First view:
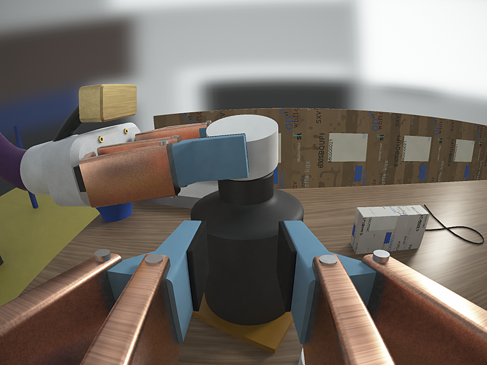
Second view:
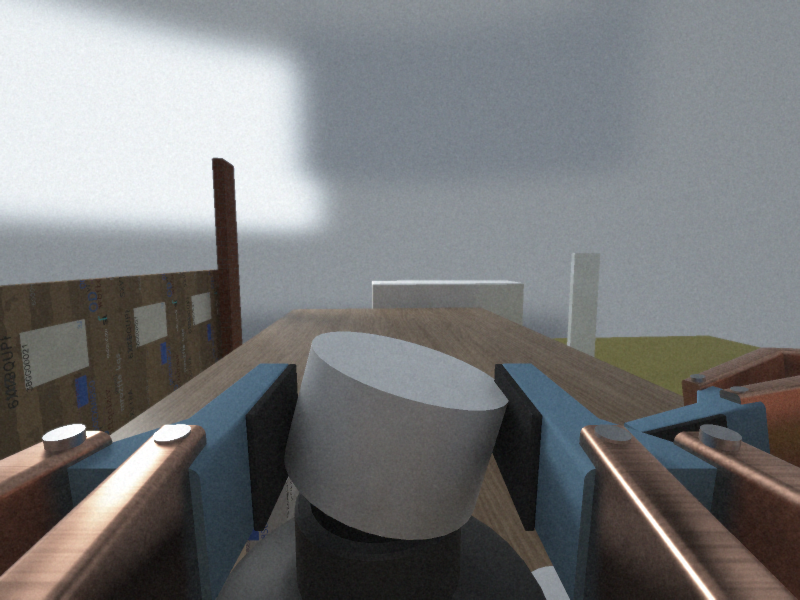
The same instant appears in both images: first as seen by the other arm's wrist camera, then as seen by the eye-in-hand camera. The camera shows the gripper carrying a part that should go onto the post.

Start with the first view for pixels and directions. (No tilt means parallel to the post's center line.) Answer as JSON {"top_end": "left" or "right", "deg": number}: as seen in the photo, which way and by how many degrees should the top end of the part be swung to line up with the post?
{"top_end": "right", "deg": 2}

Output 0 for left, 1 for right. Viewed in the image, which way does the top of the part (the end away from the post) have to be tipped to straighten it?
1

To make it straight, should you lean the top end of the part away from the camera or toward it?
away
